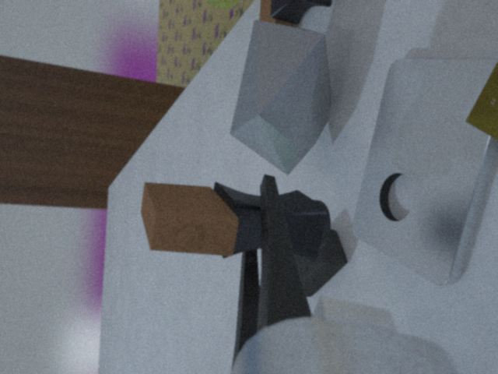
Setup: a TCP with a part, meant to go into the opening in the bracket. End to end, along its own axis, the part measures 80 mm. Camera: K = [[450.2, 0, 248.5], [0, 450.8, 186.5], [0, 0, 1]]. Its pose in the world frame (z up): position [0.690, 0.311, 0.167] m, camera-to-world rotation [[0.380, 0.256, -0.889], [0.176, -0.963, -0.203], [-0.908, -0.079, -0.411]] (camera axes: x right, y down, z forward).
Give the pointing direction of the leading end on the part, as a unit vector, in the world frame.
[0.09, 0.01, -1.00]
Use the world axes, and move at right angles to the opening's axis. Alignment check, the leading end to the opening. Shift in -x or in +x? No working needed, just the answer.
+x
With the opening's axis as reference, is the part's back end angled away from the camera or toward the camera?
away
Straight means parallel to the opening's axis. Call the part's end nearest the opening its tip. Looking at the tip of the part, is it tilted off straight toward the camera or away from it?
Toward
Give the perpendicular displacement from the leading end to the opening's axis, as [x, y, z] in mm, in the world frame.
[1.2, 17.1, 0.0]
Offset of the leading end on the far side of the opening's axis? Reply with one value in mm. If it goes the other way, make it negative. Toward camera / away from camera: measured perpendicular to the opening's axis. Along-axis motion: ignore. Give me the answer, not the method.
6
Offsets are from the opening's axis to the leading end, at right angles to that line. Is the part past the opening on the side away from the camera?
Yes
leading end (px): (318, 225)
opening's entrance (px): (395, 197)
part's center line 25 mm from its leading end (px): (269, 221)
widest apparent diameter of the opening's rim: 49 px
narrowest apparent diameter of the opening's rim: 34 px
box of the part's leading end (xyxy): [307, 201, 330, 248]
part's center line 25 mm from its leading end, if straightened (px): (271, 222)
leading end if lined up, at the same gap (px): (327, 190)
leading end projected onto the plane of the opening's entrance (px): (386, 228)
